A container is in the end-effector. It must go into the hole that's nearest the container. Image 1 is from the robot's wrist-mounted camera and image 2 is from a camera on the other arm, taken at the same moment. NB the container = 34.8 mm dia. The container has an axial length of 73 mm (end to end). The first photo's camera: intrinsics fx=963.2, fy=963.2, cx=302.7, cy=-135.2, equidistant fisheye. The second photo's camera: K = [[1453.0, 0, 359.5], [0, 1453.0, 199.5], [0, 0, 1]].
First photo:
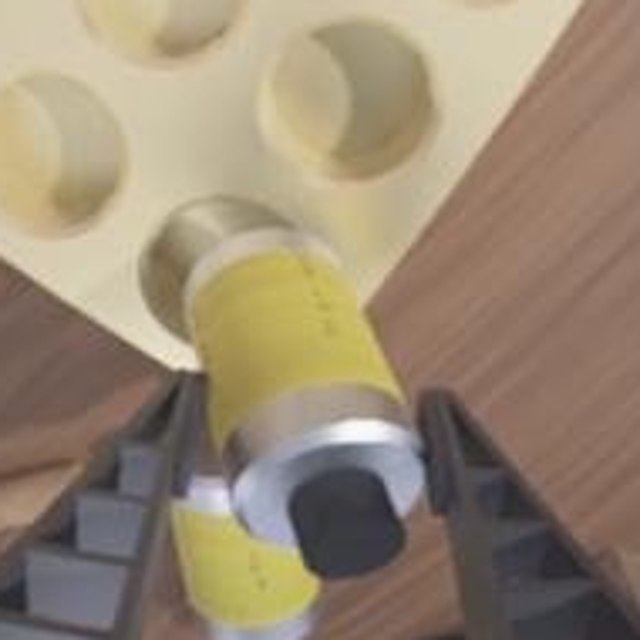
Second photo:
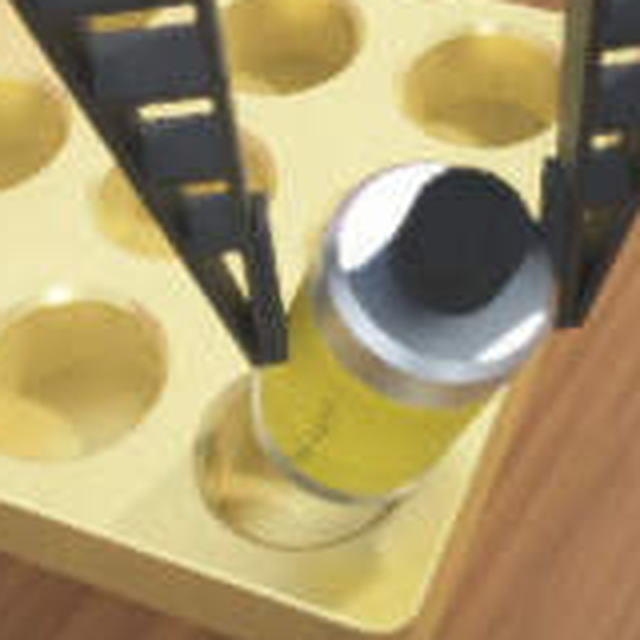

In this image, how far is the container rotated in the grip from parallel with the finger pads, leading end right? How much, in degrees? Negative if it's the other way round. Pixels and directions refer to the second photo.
-15

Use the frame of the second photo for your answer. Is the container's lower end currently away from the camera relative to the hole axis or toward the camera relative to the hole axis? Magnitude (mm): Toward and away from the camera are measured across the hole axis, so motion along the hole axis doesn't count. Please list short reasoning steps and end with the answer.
The second photo: leading end at [347, 413], hole at [303, 448]
The first photo: leading end at [262, 287], hole at [225, 278]
Let g be the gap along the axis, d the offset away from the second photo's camera, and s the offset to the right in the second photo
s ≈ 8.5 mm
In the second photo it looks 4.7 mm out along the axis: 0.53 g + 0.85 d - 0.03 s = 4.7
In the first photo it looks 0.2 mm out along the axis: 0.41 g - 0.9 d - 0.13 s = 0.2
Solving: g = 6.7 mm, d = 1.6 mm
So: Away, 1.6 mm

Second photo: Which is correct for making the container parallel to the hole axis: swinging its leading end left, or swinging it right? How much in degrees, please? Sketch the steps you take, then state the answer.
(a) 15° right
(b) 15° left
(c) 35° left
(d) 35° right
Leading end at [347, 413]
50 mm back along its center line: [425, 293]
If it were straight, that would be at [326, 231]
The difference has a component of 88.1 px right
At about 6.73 px/mm, that's 88.1 / 6.73 = 13.1 mm
Its rear end leans asin(13.1 / 50) = 15° that way, so its leading end points left
So: a

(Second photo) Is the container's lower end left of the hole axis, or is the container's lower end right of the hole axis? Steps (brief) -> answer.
Leading end at [347, 413], hole at [303, 448]
Gap along the axis ≈ 6.8 mm
Pushed straight in, it lands at [349, 434]
Its miss has a component of 47.5 px right
Scale that way ≈ 5.59 px/mm
Offset = 47.5 / 5.59 = 8.5 mm
So: Right

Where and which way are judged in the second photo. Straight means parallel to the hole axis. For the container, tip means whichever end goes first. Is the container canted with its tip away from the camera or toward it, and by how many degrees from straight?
Tip away from the camera, 14°

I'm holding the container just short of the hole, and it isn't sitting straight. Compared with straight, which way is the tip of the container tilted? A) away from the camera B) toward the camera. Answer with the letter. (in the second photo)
A
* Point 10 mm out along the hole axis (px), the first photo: [221, 296]
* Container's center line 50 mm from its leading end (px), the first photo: [319, 453]
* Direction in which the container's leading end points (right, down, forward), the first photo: [-0.23, -0.24, 0.94]
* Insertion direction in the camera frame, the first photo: [0.01, 0.02, 1.00]
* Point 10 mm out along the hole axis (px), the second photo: [298, 417]
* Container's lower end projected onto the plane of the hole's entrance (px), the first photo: [264, 275]
